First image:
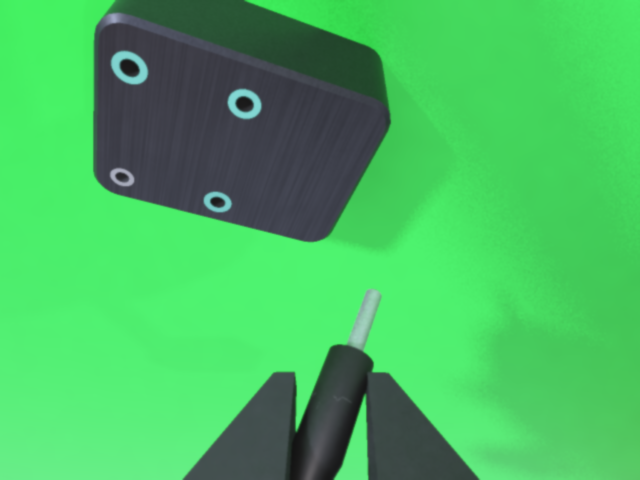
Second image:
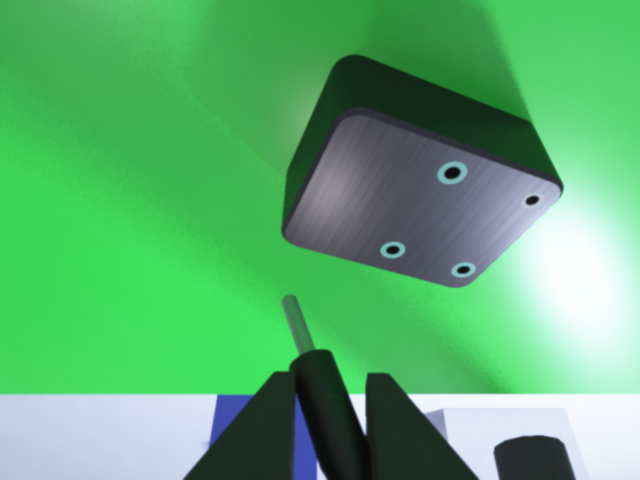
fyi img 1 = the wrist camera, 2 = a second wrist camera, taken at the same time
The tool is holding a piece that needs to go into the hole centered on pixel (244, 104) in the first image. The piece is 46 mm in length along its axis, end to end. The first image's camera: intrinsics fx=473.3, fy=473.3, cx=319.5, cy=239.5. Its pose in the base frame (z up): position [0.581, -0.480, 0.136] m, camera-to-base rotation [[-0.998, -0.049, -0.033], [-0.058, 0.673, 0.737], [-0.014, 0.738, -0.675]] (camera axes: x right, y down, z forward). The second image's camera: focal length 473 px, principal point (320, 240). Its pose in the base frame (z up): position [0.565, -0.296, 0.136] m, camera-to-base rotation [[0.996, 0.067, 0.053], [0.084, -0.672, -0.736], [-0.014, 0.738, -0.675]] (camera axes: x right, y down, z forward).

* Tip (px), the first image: (374, 292)
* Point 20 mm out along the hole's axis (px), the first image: (233, 153)
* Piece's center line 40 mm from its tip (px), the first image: (314, 461)
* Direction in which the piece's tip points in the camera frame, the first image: [0.35, -0.70, 0.62]
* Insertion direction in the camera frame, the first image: [0.01, -0.74, 0.67]
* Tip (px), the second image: (287, 298)
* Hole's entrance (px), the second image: (392, 250)
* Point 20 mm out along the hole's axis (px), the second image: (398, 298)
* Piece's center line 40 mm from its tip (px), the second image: (347, 464)
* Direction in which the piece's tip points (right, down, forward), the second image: [-0.32, -0.69, 0.65]
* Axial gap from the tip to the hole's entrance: 39 mm
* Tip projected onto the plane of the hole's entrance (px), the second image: (295, 189)
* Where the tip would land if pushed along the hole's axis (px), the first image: (366, 183)
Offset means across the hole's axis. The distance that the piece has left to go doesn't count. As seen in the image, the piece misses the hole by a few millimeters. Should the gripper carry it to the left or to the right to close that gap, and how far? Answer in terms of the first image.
To the left, 34 mm
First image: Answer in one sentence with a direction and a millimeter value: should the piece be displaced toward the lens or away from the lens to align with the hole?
It should be displaced 24 mm toward the lens.
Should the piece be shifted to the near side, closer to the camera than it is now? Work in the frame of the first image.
Yes
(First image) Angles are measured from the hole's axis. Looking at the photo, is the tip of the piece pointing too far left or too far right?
It's pointing too far right.
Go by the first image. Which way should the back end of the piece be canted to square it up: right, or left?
It should be canted right.
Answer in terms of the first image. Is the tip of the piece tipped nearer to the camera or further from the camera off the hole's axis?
Nearer
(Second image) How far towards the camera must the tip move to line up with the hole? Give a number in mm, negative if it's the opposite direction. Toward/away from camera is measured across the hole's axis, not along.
-29
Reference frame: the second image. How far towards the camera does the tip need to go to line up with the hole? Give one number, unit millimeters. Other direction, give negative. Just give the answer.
-29
